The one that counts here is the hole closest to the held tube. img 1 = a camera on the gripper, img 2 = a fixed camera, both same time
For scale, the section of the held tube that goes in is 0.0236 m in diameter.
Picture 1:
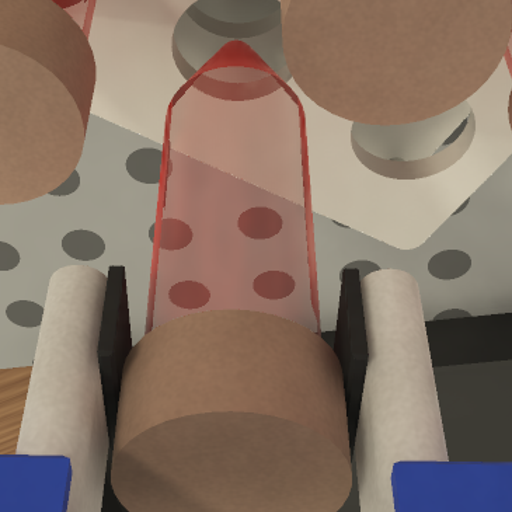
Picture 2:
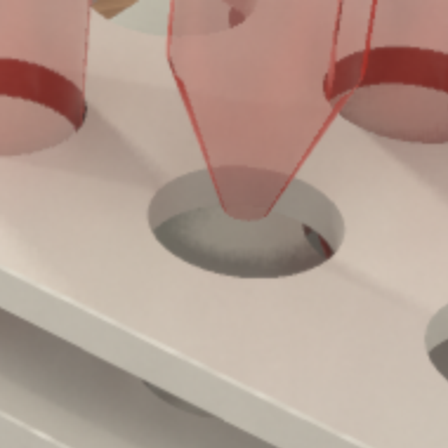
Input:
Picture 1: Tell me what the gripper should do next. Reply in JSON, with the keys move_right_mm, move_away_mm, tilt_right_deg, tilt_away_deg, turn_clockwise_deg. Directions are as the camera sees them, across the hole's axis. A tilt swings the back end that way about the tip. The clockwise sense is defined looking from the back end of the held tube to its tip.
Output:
{"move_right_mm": 0.2, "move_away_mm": -0.1, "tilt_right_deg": 0, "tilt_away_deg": 0, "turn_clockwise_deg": 0}
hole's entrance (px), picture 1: (237, 47)
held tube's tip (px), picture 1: (236, 53)
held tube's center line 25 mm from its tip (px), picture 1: (235, 139)
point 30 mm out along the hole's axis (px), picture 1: (236, 150)
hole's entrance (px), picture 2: (246, 220)
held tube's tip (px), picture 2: (245, 207)
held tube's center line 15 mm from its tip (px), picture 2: (259, 102)
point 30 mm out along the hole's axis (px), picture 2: (274, 4)
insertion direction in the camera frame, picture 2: [-0.03, 0.74, 0.67]
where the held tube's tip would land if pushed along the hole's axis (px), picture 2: (244, 220)
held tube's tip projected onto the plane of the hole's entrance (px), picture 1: (236, 47)
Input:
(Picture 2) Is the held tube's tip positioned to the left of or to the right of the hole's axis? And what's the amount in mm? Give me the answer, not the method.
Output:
0.2 mm left
